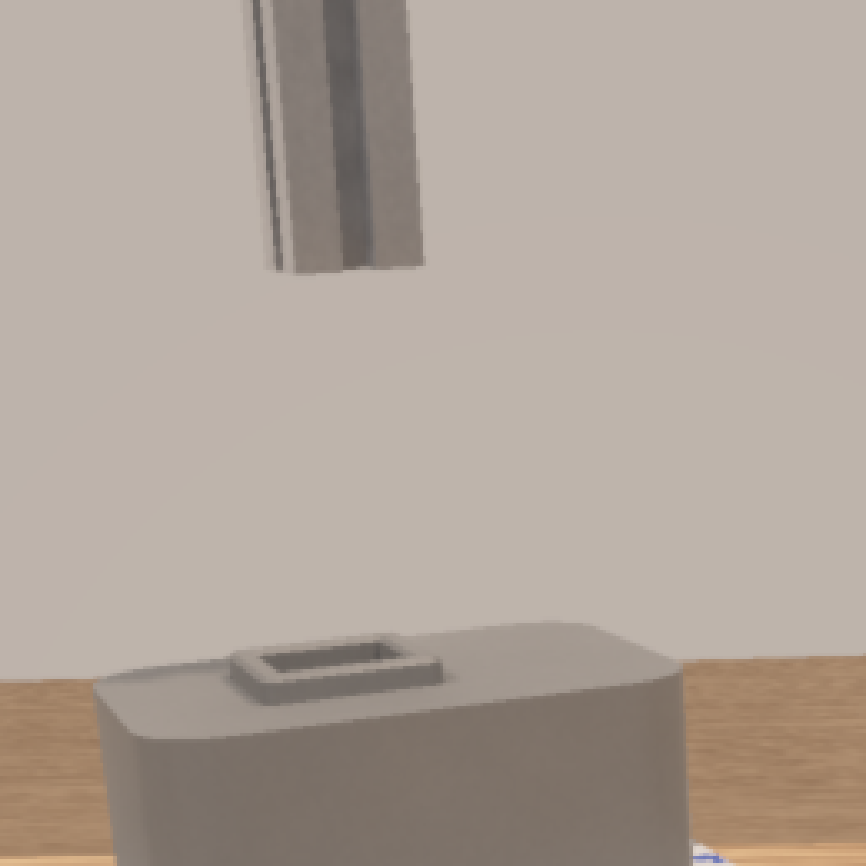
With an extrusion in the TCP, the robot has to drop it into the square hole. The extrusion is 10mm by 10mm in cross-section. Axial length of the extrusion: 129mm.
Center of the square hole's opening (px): x=332, y=653
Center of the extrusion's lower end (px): x=343, y=268
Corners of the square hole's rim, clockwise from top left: x=255, y=651, x=378, y=636, x=411, y=655, x=283, y=671
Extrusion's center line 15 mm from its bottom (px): x=327, y=58
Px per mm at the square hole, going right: 12.5
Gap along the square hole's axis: 29.5 mm
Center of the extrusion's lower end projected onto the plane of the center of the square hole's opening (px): x=378, y=648
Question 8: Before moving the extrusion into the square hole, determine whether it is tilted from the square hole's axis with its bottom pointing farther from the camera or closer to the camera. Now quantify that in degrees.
Farther, 2°
